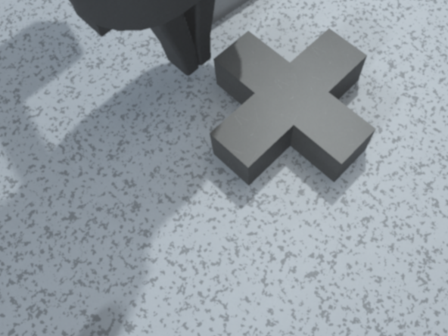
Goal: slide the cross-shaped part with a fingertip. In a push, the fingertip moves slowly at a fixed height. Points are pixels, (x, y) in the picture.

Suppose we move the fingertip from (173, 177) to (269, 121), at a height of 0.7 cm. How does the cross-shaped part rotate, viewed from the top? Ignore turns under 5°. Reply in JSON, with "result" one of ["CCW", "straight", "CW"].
{"result": "straight"}
